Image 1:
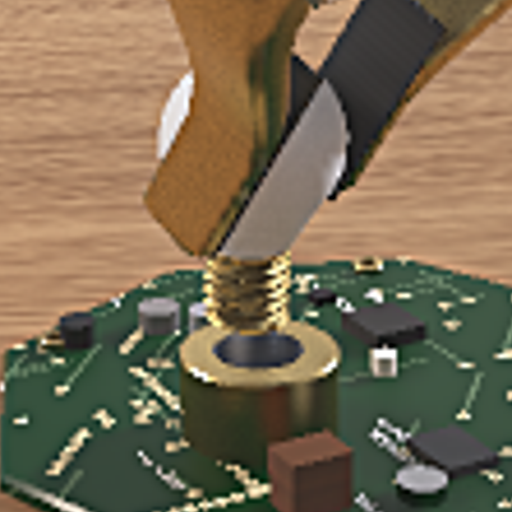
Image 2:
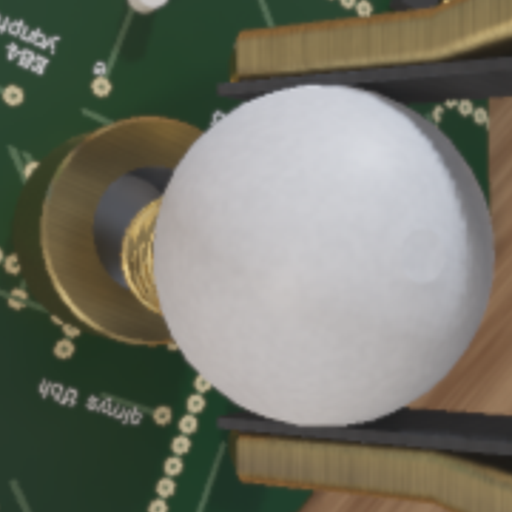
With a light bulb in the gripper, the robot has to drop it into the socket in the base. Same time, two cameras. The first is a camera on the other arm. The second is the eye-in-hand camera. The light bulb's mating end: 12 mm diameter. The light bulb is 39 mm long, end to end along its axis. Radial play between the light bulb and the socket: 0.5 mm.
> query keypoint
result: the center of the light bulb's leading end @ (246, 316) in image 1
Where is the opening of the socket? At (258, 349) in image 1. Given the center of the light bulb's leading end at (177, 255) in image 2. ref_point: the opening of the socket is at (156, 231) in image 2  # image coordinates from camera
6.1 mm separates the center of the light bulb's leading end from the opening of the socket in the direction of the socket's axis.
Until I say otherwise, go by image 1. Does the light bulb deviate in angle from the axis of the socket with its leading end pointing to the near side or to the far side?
far side

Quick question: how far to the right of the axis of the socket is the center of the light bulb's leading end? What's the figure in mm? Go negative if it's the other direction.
-2

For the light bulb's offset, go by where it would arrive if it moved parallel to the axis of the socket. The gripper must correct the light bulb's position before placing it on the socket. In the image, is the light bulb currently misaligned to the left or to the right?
To the left

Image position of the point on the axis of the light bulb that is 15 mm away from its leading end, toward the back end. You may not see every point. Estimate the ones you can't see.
(249, 221)

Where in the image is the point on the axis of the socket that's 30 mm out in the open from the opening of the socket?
(254, 154)

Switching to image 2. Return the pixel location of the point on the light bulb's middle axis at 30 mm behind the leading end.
(345, 255)

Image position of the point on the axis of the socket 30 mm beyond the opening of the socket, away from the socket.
(285, 223)

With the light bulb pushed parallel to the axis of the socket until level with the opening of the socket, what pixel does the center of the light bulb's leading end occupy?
(156, 255)

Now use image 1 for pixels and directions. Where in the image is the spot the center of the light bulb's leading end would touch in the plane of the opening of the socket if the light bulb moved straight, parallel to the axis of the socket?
(247, 355)
